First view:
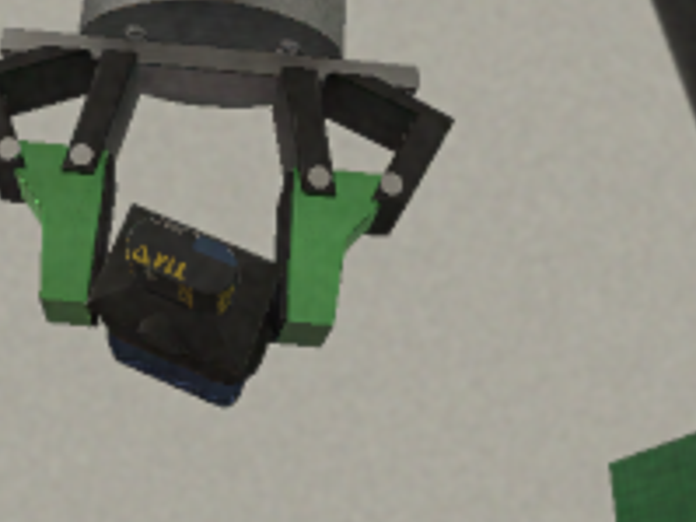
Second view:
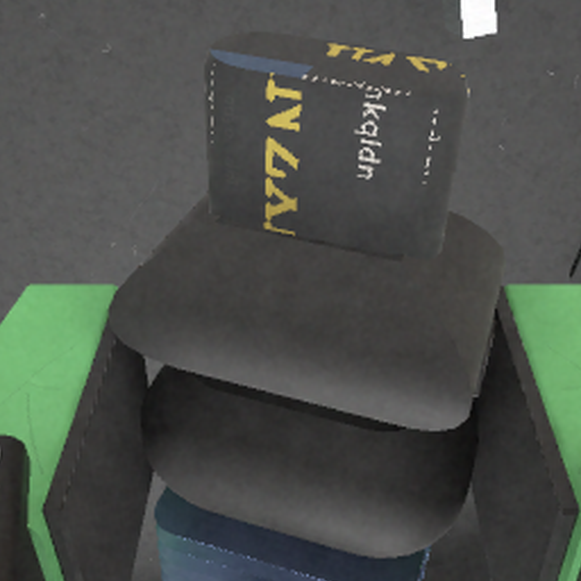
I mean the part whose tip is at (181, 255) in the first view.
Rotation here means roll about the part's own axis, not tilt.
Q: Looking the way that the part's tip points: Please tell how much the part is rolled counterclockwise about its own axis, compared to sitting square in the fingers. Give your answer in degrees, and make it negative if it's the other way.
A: 18.0
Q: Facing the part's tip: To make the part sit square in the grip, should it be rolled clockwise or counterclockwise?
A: counterclockwise
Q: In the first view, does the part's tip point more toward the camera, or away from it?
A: toward
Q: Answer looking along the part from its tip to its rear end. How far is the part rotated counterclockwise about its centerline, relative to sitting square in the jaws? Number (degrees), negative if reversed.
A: -18.0
